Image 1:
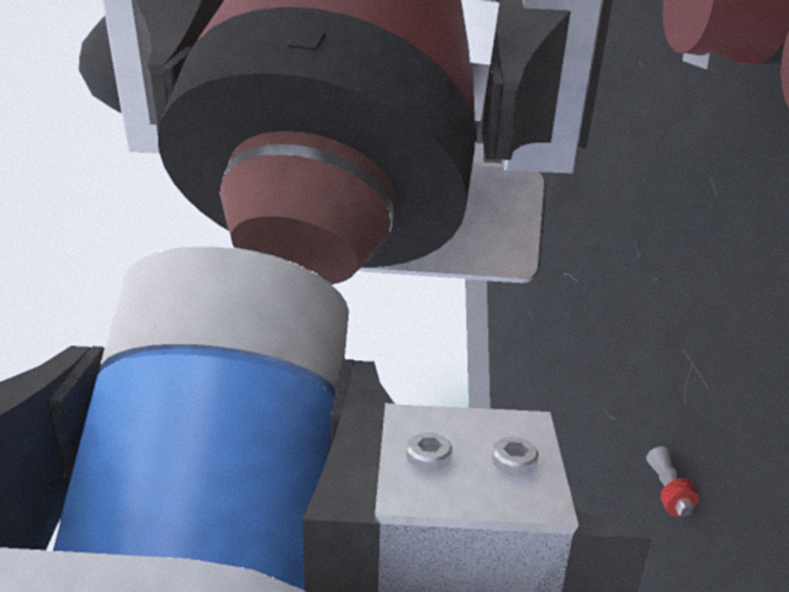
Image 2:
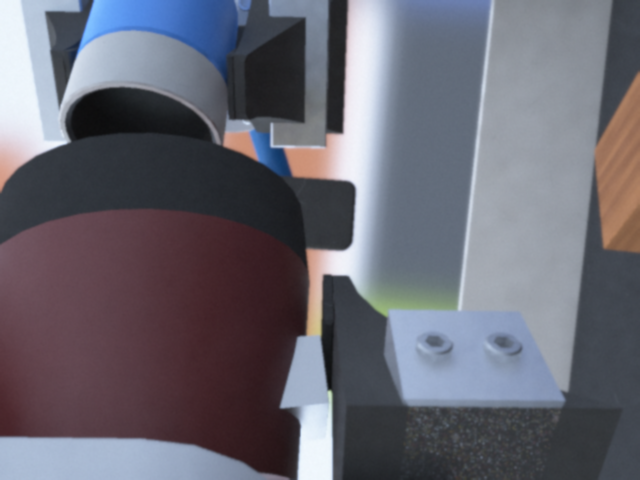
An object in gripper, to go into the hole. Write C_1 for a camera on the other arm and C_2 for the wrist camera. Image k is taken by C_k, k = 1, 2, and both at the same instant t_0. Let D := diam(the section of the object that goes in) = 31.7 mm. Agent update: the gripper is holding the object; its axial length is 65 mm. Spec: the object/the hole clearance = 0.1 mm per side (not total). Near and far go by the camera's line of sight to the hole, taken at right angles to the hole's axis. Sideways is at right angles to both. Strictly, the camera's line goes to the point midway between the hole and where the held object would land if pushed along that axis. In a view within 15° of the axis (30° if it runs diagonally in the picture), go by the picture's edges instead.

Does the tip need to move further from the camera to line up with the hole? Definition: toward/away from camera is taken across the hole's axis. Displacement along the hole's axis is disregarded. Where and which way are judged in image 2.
yes
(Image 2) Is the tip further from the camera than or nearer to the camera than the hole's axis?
nearer
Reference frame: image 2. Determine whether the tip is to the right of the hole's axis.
yes
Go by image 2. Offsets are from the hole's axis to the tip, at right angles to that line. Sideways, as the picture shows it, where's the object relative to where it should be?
Too far right
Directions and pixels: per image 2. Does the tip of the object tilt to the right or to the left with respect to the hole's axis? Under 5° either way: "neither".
left
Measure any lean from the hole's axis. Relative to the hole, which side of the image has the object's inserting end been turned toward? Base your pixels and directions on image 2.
Left
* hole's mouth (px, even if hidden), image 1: (238, 302)
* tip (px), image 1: (294, 253)
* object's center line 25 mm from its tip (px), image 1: (324, 144)
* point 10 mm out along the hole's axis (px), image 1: (247, 250)
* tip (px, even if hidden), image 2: (162, 172)
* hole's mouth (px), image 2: (142, 140)
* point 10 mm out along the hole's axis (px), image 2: (135, 175)
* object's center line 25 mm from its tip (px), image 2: (157, 276)
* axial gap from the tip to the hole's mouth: 12.5 mm
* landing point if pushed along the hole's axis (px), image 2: (170, 127)
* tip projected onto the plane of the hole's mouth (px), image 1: (286, 316)
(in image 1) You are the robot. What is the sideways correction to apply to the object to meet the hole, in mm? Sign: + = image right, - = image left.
-8.1 mm
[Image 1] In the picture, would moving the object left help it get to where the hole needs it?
Yes
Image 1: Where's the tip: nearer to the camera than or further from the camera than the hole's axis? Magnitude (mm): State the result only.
2.8 mm further
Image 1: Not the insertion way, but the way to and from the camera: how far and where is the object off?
2.8 mm too far from the camera
